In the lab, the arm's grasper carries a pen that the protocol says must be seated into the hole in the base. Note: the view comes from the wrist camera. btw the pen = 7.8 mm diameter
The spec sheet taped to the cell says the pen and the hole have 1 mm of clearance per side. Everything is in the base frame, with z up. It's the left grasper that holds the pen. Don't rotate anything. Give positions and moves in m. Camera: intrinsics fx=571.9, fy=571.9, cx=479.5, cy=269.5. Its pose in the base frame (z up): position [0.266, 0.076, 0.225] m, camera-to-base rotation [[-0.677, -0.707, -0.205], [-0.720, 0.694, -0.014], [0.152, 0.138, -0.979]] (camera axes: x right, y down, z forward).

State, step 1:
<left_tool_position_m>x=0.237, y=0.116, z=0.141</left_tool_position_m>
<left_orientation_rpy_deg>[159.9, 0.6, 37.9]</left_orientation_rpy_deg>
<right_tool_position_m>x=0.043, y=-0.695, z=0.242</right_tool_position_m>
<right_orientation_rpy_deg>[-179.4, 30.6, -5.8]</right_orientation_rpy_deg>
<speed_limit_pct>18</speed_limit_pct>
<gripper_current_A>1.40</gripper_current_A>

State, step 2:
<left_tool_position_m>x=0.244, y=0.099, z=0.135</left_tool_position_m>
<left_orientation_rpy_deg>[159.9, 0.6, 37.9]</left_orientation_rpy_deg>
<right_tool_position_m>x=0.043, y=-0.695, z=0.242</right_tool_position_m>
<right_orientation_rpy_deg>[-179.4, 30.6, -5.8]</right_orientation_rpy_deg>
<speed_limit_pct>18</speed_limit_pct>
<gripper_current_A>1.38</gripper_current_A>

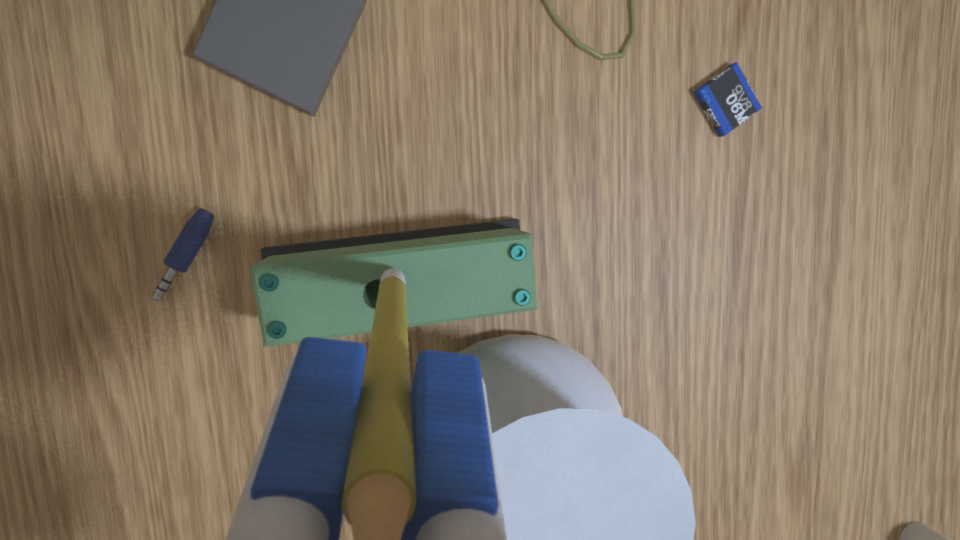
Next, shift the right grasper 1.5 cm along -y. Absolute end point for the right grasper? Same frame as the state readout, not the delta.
x=0.043, y=-0.710, z=0.242

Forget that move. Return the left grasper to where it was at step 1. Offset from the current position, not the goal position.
x=-0.007, y=0.017, z=0.006

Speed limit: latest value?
18%
